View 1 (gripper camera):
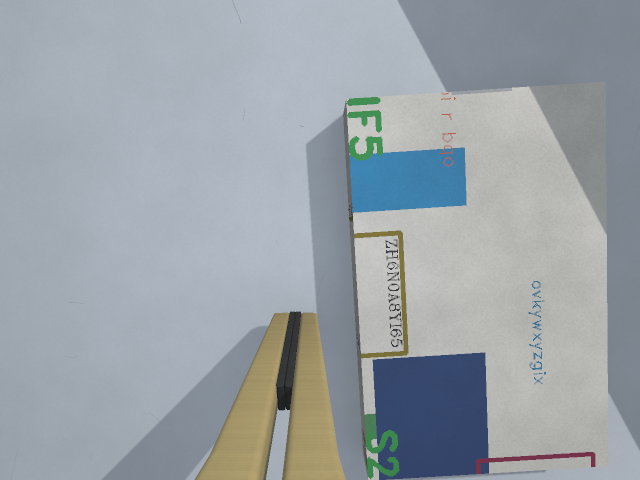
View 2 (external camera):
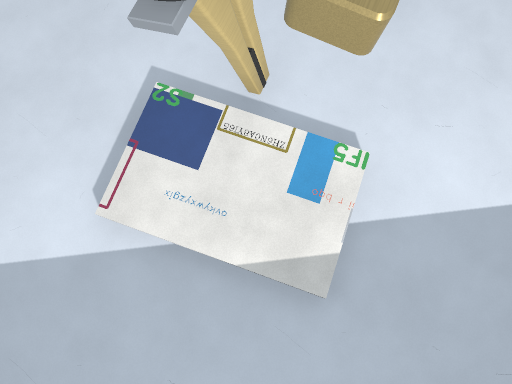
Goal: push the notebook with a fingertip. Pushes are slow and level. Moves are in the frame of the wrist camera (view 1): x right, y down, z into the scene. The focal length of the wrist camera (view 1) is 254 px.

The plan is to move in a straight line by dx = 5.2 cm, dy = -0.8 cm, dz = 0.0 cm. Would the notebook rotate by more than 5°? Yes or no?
No
